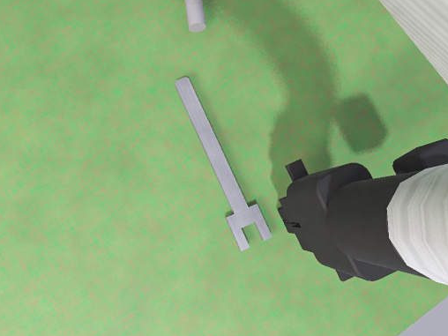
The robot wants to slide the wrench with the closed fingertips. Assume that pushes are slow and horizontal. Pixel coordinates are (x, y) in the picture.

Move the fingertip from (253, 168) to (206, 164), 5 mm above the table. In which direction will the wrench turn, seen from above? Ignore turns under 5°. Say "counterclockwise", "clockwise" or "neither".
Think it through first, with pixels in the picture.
In the picture, it goes mostly left.
The center of mass is at (220, 166).
The push's line passes through the center of mass.
Pushing left, through the center of mass, slides it with almost no turn.
Answer: neither
